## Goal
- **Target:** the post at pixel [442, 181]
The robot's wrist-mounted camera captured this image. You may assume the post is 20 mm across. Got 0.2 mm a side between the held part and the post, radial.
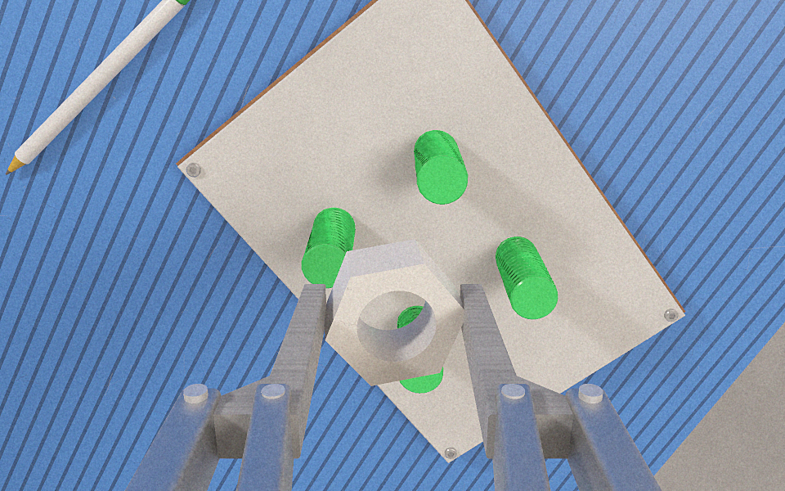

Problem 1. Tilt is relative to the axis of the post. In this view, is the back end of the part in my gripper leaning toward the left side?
No
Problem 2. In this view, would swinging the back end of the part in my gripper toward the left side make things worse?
No
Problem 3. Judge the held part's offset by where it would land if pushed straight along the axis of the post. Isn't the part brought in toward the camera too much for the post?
No
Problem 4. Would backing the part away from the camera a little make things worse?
Yes
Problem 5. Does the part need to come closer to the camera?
Yes.
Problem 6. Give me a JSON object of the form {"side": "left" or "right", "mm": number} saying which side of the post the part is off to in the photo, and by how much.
{"side": "left", "mm": 21.0}
